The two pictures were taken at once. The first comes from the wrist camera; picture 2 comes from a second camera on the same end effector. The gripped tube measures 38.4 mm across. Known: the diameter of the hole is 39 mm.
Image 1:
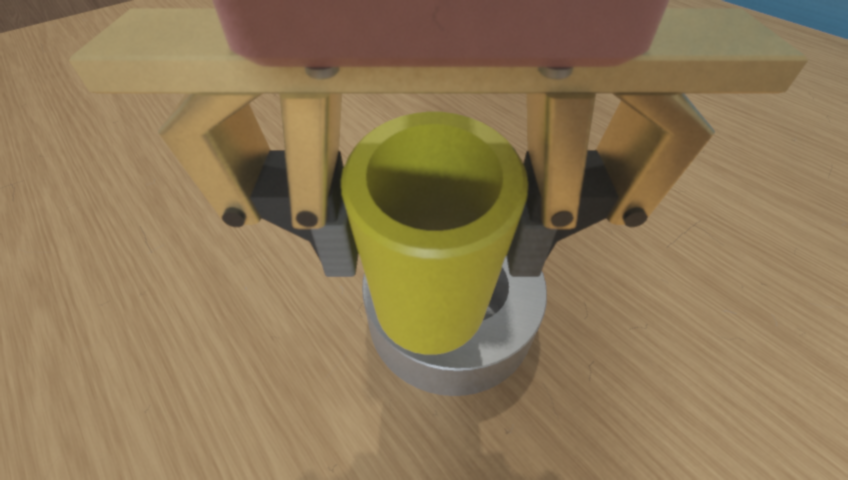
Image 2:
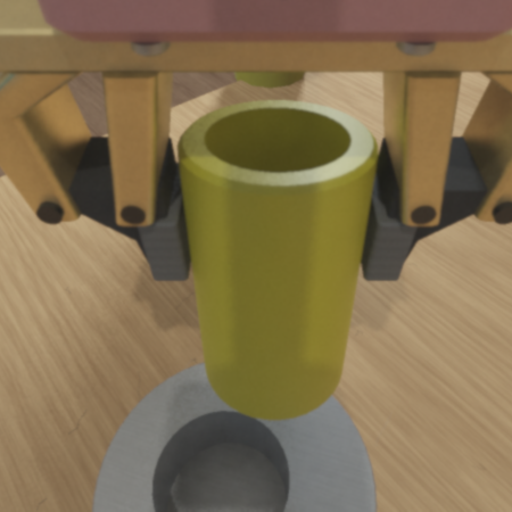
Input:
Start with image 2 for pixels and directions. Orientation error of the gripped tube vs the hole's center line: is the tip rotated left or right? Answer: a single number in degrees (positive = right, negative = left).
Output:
-1

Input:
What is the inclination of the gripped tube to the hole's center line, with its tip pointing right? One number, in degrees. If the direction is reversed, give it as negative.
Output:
-1

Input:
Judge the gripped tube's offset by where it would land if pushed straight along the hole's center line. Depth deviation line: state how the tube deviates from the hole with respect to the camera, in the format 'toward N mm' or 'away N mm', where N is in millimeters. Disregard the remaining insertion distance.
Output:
away 22.2 mm

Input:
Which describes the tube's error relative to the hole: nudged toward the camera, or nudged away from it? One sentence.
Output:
It's nudged away from the camera.

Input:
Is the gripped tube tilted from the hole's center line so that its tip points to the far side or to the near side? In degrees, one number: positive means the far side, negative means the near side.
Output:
-9

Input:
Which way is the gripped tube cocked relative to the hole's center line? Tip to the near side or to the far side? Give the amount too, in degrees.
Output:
9° to the near side
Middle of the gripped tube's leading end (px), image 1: [430, 299]
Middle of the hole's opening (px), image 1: [463, 282]
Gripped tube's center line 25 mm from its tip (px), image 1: [431, 266]
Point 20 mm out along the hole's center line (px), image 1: [467, 254]
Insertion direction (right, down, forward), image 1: [0.00, 0.63, 0.77]
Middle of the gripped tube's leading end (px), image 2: [273, 357]
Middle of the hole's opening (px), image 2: [221, 477]
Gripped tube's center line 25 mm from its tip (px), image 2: [274, 293]
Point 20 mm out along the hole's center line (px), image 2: [215, 453]
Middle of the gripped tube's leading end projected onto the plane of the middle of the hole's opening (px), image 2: [272, 397]
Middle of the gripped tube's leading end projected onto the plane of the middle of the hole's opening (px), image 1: [429, 333]

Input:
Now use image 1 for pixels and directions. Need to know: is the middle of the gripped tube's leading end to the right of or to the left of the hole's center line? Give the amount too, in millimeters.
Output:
12.1 mm left
